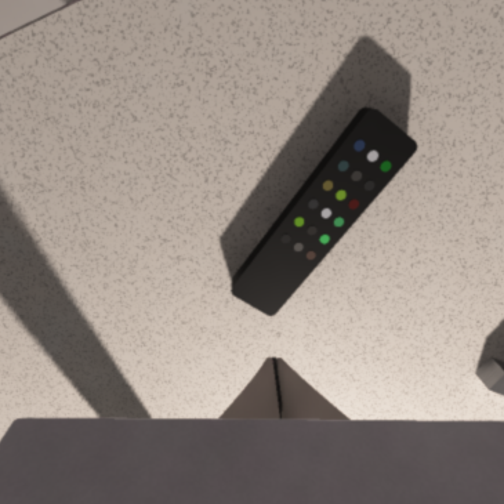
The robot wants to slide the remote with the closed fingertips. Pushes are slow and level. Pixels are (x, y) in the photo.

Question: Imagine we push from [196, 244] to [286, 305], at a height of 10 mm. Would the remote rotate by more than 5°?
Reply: Yes

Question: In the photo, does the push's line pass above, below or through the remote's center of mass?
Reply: Below it

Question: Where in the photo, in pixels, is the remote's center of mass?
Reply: [313, 222]

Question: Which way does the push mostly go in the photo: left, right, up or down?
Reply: right
